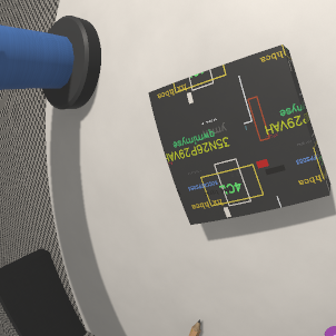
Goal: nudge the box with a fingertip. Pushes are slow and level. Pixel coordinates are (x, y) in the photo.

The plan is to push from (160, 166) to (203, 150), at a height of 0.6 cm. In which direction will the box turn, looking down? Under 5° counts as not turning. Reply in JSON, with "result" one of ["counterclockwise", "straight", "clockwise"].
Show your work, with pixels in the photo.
In the photo, it goes mostly right.
The center of mass is at (235, 140).
The push's line passes through the center of mass.
Pushing right, through the center of mass, slides it with almost no turn.
Answer: {"result": "straight"}
